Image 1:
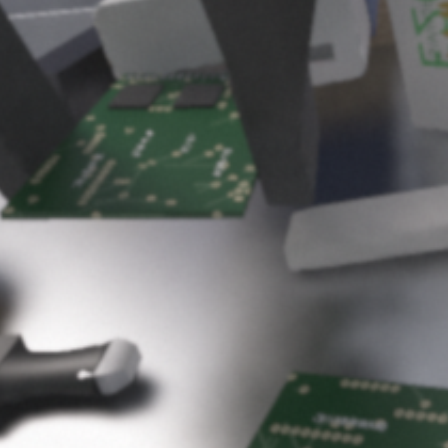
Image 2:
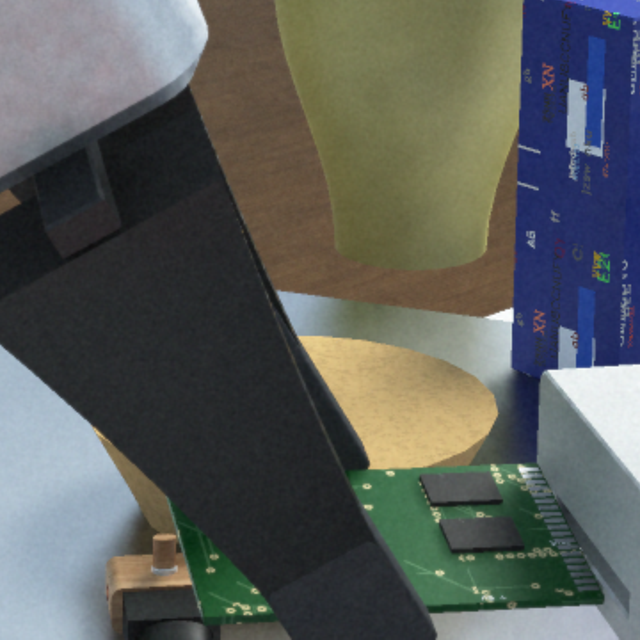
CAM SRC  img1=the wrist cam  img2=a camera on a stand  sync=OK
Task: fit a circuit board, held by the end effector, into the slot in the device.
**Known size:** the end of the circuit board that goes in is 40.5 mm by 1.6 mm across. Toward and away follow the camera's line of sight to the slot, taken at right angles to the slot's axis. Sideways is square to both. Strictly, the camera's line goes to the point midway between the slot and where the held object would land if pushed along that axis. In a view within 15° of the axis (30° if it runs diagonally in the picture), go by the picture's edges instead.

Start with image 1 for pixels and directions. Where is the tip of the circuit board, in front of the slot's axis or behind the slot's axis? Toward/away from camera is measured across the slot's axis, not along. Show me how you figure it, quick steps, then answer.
Image 1: leading end at [208, 76], slot at [247, 67]
Image 2: leading end at [569, 531], slot at [589, 552]
Let g be the gap along the axis, d the offset away from image 1's camera, and s the offset to the right in image 1
s ≈ -7.3 mm
In image 1 it looks 6.1 mm out along the axis: 0.41 g + 0.91 d + 0.04 s = 6.1
In image 2 it looks 2.9 mm out along the axis: 0.96 g + 0.26 d - 0.12 s = 2.9
Solving: g = 0.2 mm, d = 6.9 mm
Answer: behind
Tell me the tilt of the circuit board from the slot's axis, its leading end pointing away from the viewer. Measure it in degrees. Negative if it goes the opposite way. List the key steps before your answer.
Leading end at [208, 76]
50 mm back along its center line: [150, 169]
If it were straight, that would be at [149, 179]
The difference has a component of 9.0 px toward the viewer
At about 4.48 px/mm, that's 9.0 / 4.48 = 2.0 mm
Its tail end leans asin(2.0 / 50) = 2° that way, so its leading end points away from the viewer
Answer: +2
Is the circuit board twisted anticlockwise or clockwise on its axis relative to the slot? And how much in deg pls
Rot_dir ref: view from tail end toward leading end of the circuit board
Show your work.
Across its leading end, its midline runs from [125, 76] to [290, 76]
Matched to the slot, that would run from [129, 91] to [287, 61]
So it's rolled about 11° clockwise
Answer: 11° clockwise
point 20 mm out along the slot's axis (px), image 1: [231, 101]
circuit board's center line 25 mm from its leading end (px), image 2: [428, 537]
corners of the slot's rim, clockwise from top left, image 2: [553, 492], [628, 594], [627, 617], [552, 513]
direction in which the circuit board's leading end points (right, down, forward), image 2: [0.97, -0.01, 0.26]
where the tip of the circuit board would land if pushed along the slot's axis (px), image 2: [571, 531]
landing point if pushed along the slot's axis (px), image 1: [208, 75]
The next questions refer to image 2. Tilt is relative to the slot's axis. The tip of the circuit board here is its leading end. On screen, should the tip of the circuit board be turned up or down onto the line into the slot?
up
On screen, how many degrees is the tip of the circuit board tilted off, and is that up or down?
2°, down
